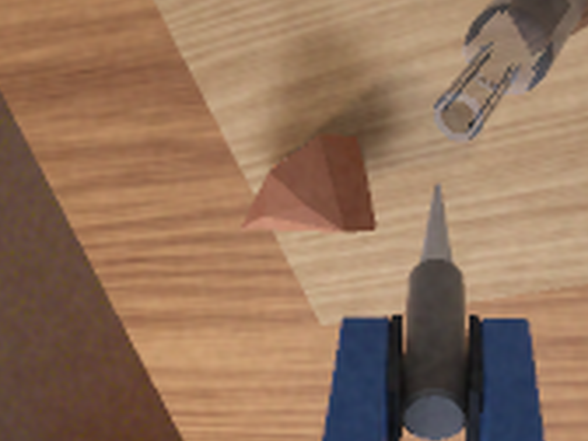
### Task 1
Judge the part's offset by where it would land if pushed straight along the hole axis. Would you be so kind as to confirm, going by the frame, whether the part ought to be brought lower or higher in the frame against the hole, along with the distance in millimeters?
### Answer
Higher, 10.4 mm
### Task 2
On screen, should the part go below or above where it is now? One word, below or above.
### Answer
above
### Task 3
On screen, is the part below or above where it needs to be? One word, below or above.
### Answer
below
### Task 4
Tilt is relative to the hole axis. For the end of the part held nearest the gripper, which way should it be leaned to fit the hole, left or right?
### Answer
left
